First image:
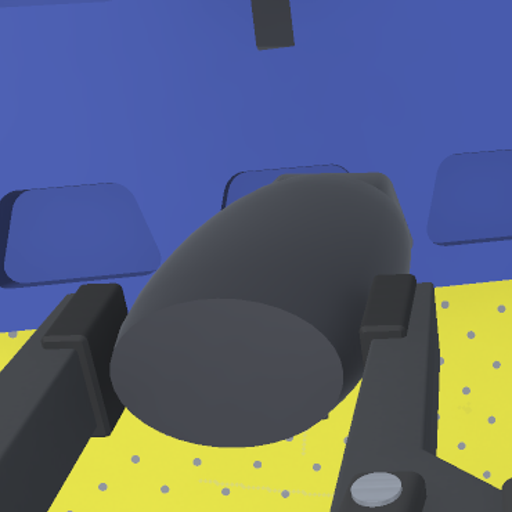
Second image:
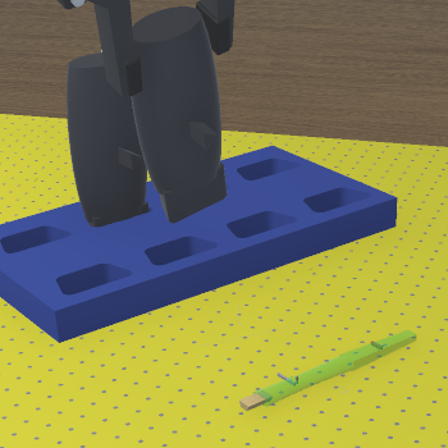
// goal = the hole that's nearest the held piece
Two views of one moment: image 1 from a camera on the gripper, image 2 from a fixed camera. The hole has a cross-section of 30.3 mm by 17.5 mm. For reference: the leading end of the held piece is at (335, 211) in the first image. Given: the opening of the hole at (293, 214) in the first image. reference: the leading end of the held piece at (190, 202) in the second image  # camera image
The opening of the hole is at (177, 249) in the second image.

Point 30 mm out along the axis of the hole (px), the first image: (290, 219)
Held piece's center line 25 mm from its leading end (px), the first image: (309, 250)
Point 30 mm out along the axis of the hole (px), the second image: (172, 177)
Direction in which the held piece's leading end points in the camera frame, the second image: [0.11, 0.63, 0.76]
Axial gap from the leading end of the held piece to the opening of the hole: 17.6 mm
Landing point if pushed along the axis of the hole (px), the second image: (193, 243)
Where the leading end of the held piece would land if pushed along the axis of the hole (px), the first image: (334, 208)

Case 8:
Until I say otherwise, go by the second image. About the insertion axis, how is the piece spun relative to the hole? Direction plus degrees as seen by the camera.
CW 3°

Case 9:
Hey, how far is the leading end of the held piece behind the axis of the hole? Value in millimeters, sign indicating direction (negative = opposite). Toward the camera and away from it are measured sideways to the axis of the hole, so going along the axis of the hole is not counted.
+4.4

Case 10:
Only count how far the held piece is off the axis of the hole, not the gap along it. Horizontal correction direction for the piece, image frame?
left

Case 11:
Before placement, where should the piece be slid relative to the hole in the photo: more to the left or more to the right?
It should be slid more to the left.

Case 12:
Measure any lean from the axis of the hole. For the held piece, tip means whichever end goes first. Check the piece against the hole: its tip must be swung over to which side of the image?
Left

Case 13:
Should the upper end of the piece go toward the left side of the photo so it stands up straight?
No

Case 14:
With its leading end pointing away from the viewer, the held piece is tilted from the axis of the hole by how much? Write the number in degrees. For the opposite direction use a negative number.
+16

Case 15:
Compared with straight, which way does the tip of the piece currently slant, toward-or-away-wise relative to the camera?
Away from the camera

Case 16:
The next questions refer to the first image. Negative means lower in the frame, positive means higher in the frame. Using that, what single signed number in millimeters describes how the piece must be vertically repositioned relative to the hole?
-1.0 mm
